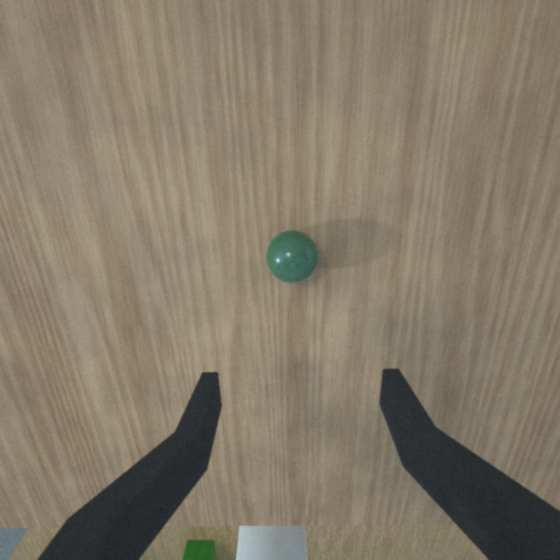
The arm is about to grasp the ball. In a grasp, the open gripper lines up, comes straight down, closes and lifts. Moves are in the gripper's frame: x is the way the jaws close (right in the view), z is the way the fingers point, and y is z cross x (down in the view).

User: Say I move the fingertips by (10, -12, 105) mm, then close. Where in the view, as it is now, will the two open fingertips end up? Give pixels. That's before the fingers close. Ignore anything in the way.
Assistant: (263, 261) and (353, 259)

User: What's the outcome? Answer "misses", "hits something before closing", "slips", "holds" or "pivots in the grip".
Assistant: holds

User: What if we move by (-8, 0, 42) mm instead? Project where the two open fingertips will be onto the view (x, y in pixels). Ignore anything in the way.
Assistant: (218, 330) and (339, 327)

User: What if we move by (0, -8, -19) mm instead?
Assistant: (206, 414) and (401, 410)
